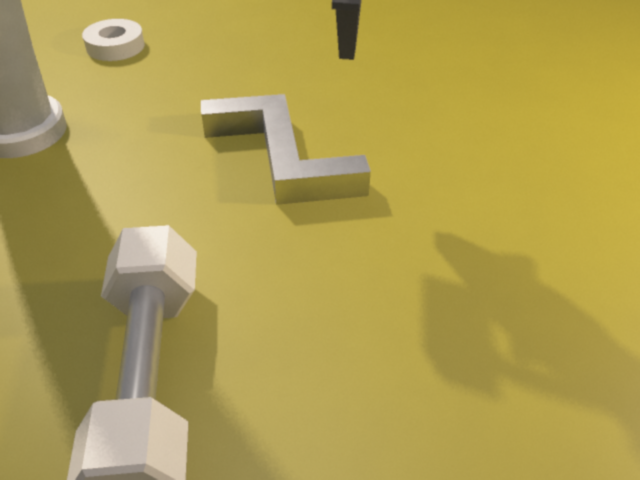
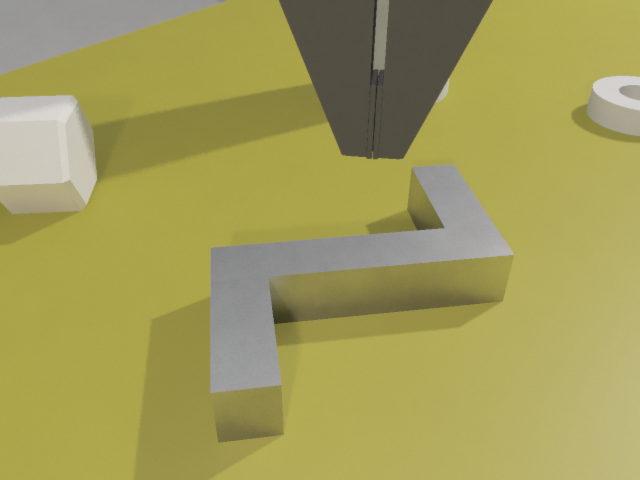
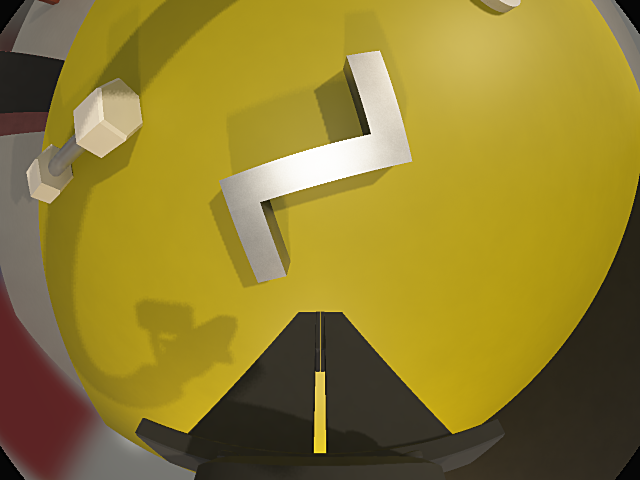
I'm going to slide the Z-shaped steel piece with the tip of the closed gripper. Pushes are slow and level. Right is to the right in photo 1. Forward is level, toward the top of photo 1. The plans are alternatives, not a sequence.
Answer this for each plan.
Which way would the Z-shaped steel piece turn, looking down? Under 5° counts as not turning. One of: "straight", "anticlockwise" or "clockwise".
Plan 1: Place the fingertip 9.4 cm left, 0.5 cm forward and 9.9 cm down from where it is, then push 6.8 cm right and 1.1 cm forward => clockwise
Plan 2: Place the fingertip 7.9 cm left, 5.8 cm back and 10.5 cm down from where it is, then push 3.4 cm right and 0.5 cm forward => anticlockwise
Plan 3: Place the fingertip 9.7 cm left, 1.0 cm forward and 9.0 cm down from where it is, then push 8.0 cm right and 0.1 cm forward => clockwise
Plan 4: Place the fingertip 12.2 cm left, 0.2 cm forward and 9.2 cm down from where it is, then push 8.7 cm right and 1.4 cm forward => clockwise
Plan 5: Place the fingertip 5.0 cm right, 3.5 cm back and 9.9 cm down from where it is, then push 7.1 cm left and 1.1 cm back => clockwise
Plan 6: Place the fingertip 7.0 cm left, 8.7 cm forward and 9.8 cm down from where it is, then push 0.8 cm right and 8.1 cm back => straight
